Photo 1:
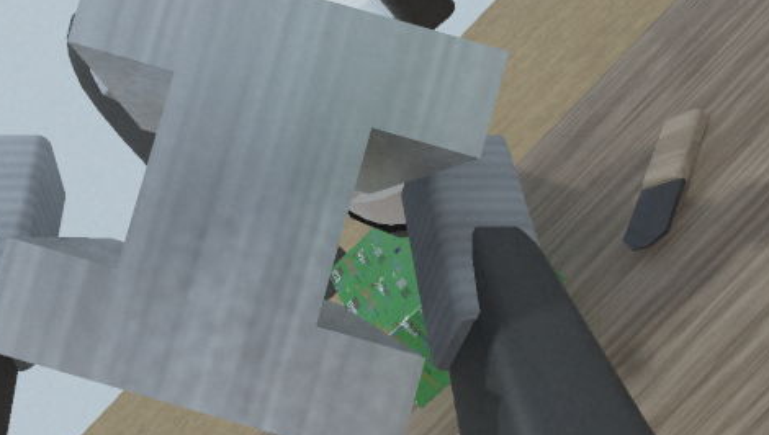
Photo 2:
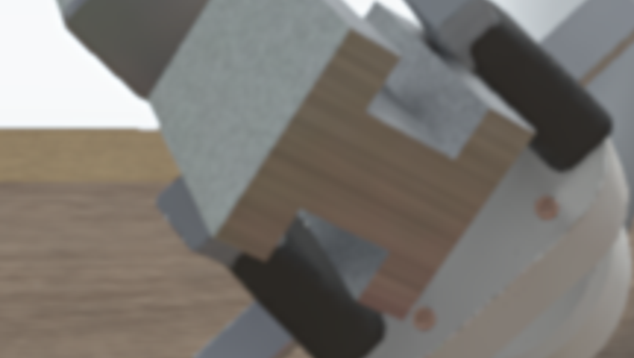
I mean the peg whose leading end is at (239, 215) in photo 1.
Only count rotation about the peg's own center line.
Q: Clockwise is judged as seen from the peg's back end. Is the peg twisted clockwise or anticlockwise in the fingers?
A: clockwise
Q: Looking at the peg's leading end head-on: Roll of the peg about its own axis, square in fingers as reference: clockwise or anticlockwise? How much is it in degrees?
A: 16 degrees anticlockwise
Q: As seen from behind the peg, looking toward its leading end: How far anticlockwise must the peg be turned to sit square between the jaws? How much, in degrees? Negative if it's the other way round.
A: 16
